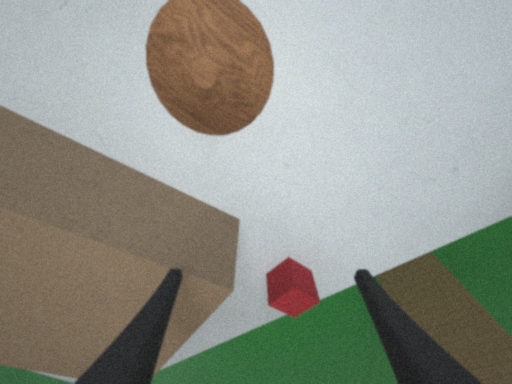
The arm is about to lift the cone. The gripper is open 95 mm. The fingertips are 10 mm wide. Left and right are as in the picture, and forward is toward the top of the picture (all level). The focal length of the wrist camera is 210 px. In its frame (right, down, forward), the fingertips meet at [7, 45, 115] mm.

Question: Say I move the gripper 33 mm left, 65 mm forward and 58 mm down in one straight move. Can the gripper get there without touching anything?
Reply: Yes

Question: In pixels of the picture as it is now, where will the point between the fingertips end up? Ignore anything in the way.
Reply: [212, 125]

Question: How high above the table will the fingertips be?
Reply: 18 mm

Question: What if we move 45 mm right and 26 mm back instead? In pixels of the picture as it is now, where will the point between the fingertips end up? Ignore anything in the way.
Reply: [340, 300]

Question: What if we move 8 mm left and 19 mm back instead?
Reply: [254, 294]
